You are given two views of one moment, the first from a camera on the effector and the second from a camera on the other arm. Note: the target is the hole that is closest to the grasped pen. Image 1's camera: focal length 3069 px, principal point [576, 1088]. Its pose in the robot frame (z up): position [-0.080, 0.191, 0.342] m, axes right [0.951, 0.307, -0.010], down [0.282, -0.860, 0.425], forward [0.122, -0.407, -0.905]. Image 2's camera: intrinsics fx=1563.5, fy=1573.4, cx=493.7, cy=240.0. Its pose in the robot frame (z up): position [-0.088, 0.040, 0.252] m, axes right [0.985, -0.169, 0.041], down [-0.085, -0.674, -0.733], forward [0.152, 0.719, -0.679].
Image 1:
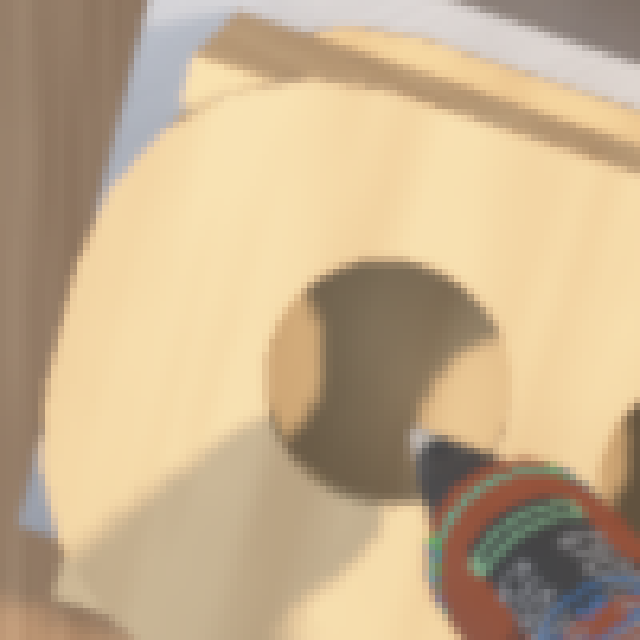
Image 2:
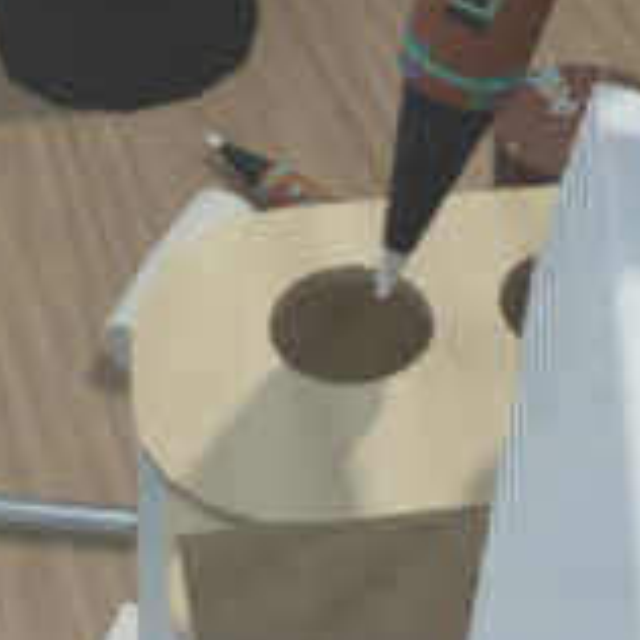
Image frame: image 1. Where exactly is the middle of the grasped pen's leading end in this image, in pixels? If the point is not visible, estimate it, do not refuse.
[418, 435]
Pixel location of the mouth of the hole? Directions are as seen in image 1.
[388, 384]
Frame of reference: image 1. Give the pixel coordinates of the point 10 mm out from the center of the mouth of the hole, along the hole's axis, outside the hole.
[377, 420]
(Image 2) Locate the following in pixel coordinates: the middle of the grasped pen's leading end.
[380, 294]
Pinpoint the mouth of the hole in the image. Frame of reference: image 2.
[351, 323]
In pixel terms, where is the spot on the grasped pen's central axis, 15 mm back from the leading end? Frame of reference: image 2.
[425, 168]
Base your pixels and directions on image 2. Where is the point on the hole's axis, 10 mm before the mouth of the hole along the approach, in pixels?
[349, 246]
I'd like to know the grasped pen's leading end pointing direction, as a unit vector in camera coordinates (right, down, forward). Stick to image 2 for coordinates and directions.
[-0.30, 0.76, 0.58]
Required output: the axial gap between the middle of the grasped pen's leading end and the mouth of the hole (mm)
4.9
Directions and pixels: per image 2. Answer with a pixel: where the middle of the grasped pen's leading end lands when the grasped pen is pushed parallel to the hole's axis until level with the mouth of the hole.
[381, 330]
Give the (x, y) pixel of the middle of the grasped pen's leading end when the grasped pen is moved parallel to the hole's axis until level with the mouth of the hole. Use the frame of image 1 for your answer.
[422, 417]
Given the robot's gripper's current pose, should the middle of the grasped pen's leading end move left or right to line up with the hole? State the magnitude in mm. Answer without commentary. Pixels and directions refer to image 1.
2.2 mm left
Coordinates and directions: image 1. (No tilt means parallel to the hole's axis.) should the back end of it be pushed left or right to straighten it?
left
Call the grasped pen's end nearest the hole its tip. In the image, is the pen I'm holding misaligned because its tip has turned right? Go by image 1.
No
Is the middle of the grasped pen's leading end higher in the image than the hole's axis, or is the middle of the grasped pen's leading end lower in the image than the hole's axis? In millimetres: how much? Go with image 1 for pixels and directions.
2.1 mm lower
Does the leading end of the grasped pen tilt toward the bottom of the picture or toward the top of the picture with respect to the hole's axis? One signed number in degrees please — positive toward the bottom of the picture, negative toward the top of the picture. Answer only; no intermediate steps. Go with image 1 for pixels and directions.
-2
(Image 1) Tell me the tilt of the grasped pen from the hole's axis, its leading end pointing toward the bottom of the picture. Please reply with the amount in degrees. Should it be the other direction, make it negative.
-2
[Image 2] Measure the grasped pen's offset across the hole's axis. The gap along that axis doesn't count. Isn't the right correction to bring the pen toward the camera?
No
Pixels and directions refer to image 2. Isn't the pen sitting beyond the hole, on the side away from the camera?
No
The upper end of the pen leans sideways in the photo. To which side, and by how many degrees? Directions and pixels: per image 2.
Right, 16°
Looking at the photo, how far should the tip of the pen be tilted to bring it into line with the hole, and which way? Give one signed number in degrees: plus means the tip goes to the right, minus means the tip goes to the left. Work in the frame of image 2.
16°
